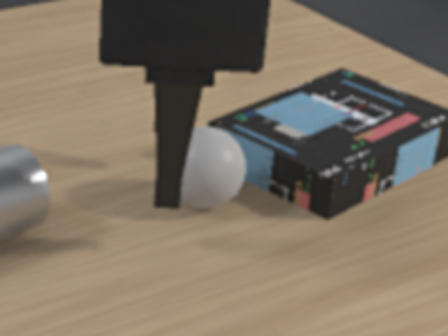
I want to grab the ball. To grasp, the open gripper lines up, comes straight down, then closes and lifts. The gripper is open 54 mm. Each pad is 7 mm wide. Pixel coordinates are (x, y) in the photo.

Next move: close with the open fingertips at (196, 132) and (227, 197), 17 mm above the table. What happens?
It's held firmly, and lifts cleanly.
